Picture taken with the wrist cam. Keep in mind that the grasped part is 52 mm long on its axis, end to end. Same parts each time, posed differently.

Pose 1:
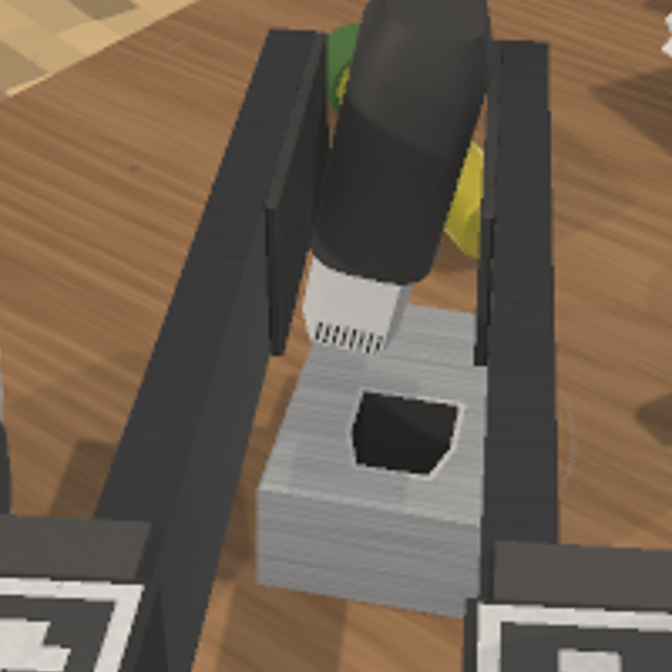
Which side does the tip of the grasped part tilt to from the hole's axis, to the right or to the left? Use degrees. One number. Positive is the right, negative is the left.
-10
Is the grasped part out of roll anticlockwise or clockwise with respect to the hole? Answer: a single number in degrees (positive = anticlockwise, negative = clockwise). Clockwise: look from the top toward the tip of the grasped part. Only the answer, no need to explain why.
+6
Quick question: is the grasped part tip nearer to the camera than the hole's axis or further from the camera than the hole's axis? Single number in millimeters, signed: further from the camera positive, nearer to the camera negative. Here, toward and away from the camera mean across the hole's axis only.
+8
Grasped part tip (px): (351, 313)
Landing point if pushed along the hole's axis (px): (348, 389)

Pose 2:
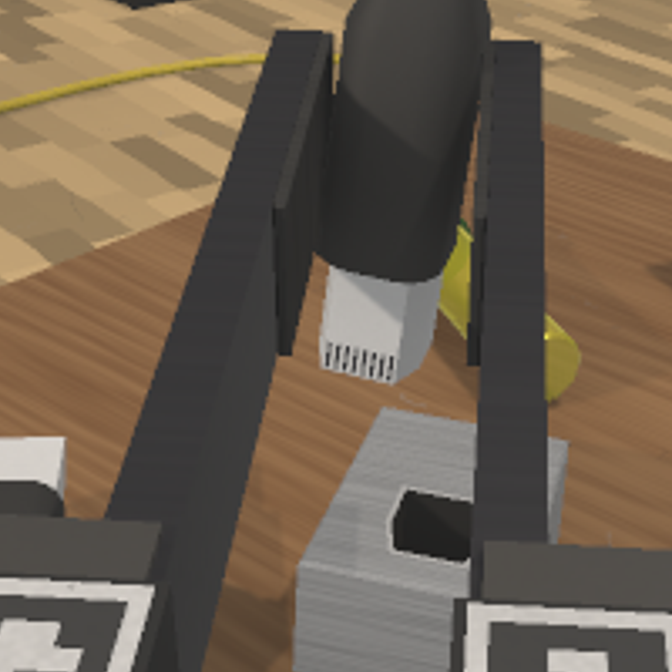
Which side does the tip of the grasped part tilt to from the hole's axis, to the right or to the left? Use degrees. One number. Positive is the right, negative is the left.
-5
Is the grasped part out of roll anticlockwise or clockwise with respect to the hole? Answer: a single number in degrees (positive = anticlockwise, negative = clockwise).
+1
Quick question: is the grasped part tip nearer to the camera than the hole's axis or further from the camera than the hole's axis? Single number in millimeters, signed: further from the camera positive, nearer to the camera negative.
-6
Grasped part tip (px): (371, 353)
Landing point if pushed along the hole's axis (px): (359, 550)

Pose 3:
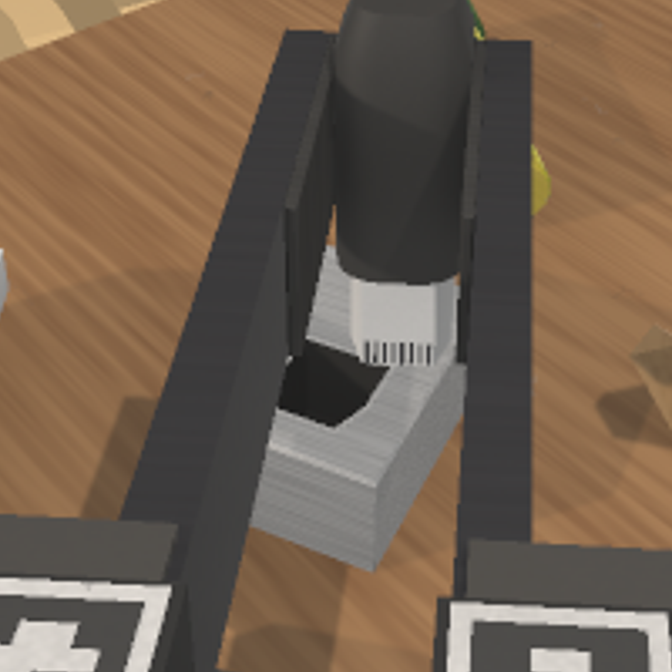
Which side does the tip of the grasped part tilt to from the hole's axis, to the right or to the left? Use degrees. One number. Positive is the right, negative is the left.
+1
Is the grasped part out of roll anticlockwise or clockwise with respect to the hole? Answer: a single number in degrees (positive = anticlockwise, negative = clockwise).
+20
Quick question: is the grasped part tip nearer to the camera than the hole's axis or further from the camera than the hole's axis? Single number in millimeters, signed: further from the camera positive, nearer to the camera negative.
-5
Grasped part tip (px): (401, 332)
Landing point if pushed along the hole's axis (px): (398, 412)

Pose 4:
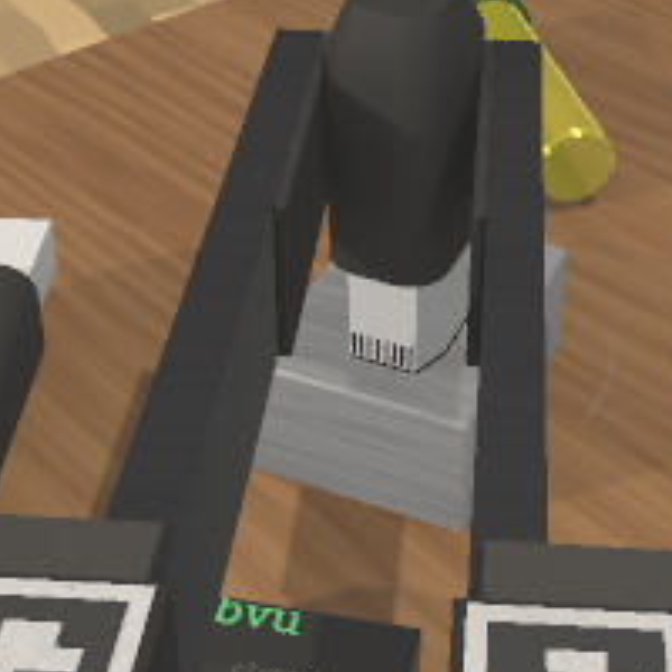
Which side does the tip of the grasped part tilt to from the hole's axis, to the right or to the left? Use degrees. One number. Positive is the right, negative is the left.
0
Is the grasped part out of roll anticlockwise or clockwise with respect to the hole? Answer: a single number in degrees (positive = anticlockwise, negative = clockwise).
0
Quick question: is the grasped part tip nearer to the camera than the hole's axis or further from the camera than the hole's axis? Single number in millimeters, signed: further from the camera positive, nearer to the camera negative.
0
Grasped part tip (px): (402, 333)
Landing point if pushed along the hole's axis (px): (402, 333)

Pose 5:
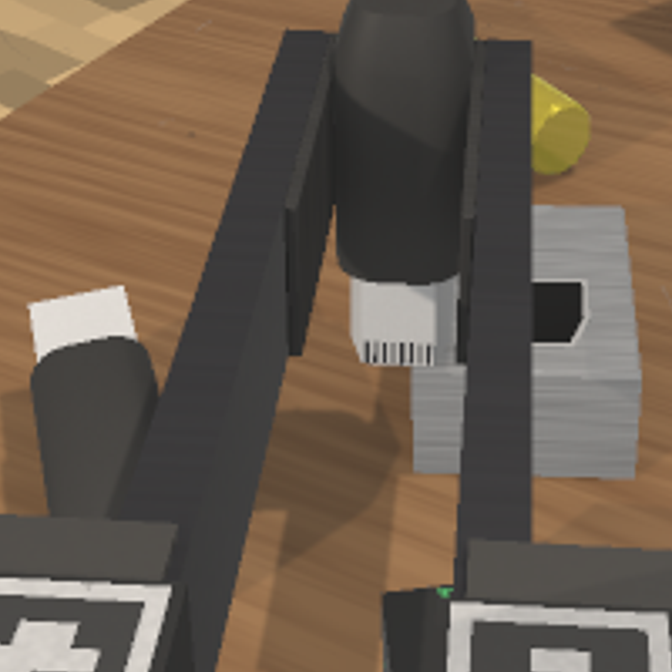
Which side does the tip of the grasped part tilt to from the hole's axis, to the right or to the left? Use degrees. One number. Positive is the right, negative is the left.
-2
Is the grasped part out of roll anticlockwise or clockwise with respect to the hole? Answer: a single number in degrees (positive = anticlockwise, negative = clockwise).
0
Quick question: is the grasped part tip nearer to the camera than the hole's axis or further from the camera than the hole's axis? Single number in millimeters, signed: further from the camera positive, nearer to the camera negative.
-9
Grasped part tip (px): (401, 332)
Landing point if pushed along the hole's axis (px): (402, 351)

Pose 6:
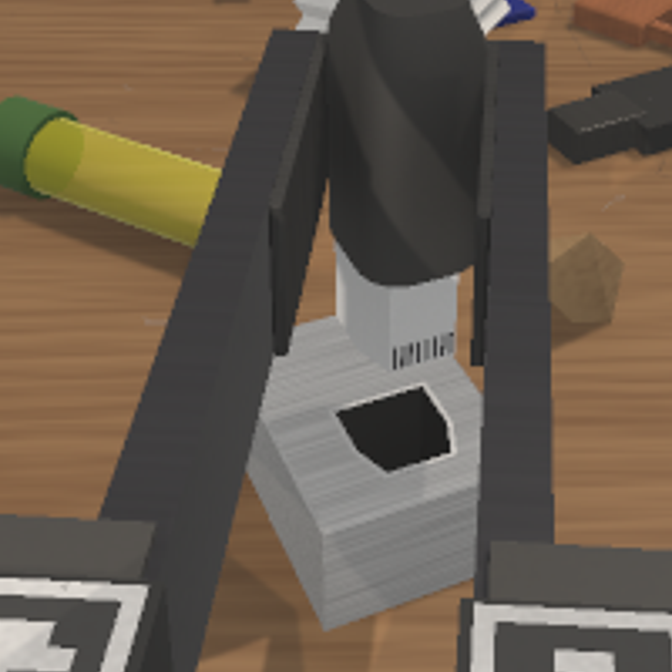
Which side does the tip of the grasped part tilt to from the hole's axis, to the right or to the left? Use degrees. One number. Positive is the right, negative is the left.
0
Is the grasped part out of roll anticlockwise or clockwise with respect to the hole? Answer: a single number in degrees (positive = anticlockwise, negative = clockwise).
0
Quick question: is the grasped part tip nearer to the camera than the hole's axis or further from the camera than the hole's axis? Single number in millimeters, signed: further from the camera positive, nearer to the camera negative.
0
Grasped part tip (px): (400, 333)
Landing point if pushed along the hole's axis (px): (399, 429)

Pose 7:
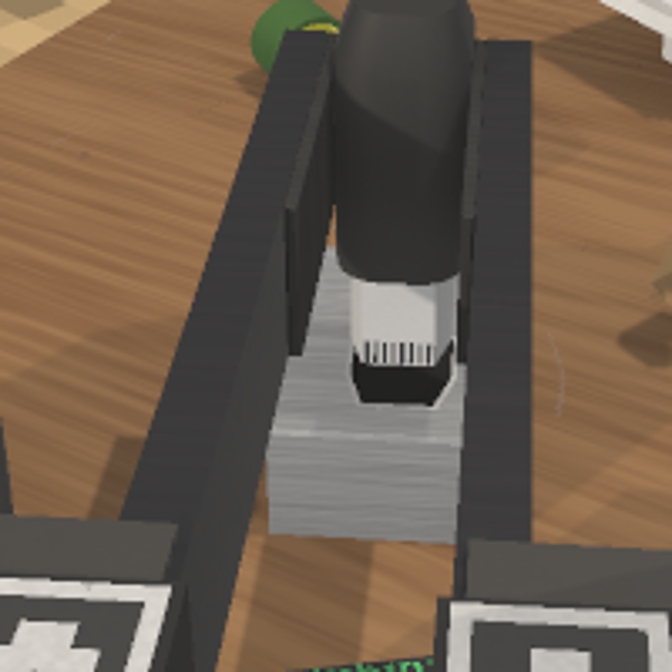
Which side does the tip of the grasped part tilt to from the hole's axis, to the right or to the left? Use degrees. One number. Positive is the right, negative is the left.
0
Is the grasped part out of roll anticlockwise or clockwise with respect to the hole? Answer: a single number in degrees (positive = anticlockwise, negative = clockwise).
0
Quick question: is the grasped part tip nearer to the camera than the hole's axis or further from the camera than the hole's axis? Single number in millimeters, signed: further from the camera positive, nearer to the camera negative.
0
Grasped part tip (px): (401, 332)
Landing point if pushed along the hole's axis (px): (401, 369)

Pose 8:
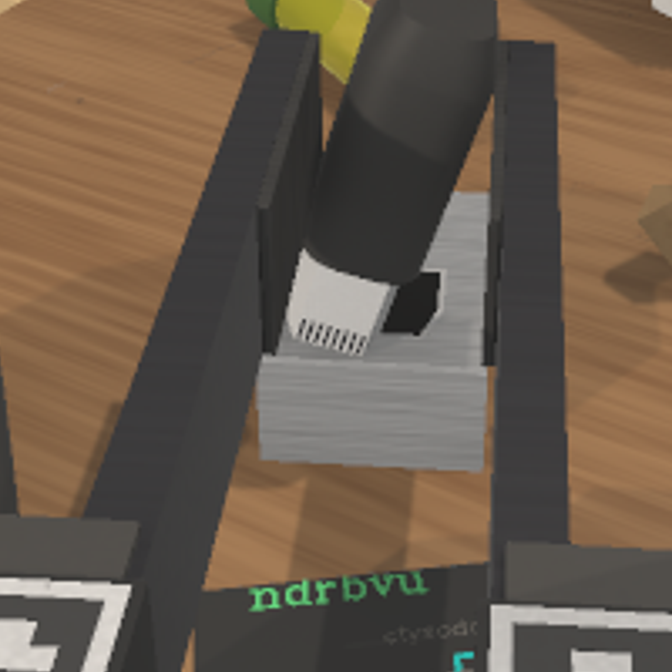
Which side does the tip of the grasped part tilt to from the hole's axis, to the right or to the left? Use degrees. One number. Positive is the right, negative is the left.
-16
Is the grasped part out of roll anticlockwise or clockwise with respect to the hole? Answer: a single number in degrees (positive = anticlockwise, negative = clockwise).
0
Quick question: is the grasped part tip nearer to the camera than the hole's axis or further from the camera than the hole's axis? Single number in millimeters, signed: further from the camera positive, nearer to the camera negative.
-5
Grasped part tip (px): (333, 313)
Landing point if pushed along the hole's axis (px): (333, 325)
